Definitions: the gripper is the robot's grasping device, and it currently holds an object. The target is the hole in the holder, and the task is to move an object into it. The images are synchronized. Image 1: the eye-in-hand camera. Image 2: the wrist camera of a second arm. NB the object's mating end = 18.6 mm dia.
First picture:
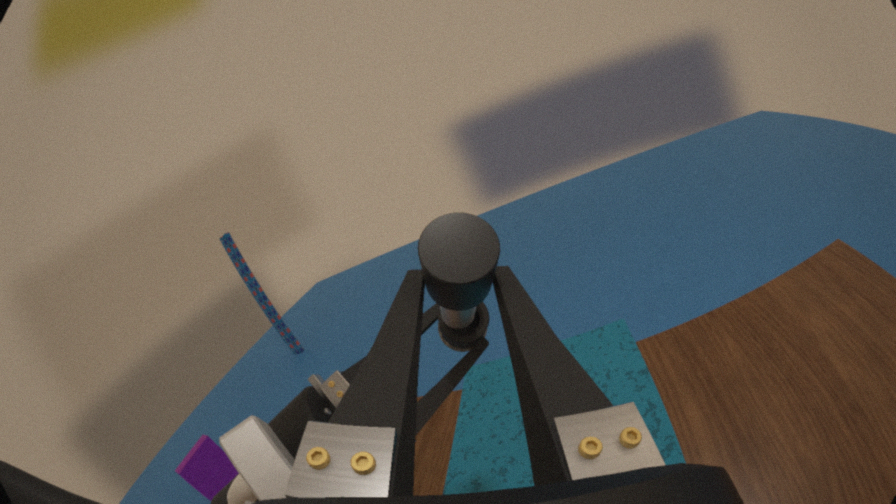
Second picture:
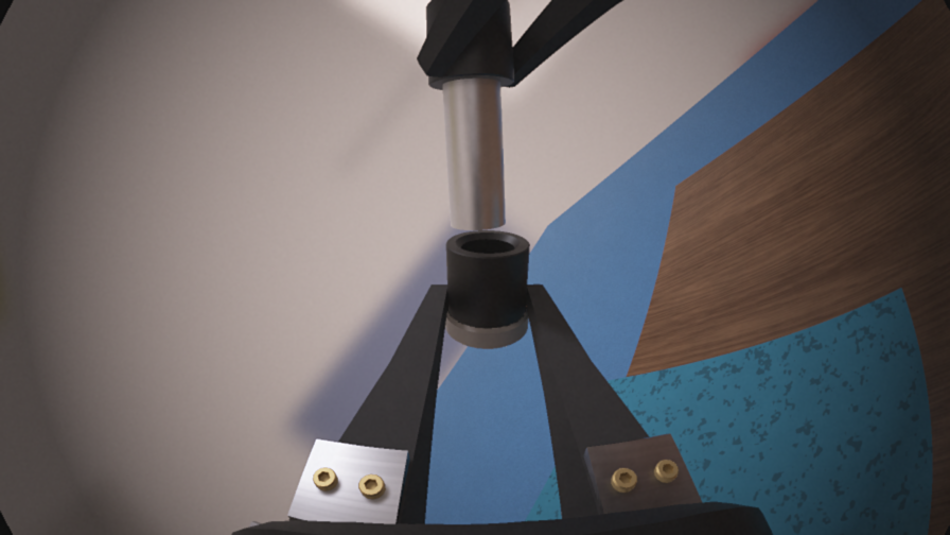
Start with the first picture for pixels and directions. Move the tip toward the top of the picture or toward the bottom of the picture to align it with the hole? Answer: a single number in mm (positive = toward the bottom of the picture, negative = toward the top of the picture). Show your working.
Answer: Tip at (457, 312), hole at (463, 317)
Gap along the axis ≈ 7.0 mm
Pushed straight in, it lands at (457, 315)
Its miss has a component of 2.5 px toward the top of the picture
Scale that way ≈ 1.7 px/mm
Offset = 2.5 / 1.7 = 1.5 mm
Final answer: 1.5
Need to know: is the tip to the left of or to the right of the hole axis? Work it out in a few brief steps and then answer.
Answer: Tip at (457, 312), hole at (463, 317)
Gap along the axis ≈ 7.0 mm
Pushed straight in, it lands at (457, 315)
Its miss has a component of 6.0 px left
Scale that way ≈ 1.76 px/mm
Offset = 6.0 / 1.76 = 3.4 mm
Final answer: left
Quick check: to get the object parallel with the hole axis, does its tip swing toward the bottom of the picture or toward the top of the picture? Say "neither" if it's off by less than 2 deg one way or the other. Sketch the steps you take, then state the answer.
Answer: Tip at (457, 312)
50 mm back along its center line: (458, 276)
If it were straight, that would be at (459, 283)
The difference has a component of 7.6 px toward the top of the picture
At about 2.36 px/mm, that's 7.6 / 2.36 = 3.2 mm
Its rear end leans asin(3.2 / 50) = 4° that way, so its tip points toward the bottom of the picture
Final answer: up
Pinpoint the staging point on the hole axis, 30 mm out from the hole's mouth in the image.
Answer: (465, 304)
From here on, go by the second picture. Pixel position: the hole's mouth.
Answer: (488, 242)
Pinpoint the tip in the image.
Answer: (478, 223)
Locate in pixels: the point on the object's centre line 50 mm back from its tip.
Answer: (471, 75)
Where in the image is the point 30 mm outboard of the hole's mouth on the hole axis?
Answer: (488, 155)
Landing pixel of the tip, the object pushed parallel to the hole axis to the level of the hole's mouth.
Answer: (478, 243)
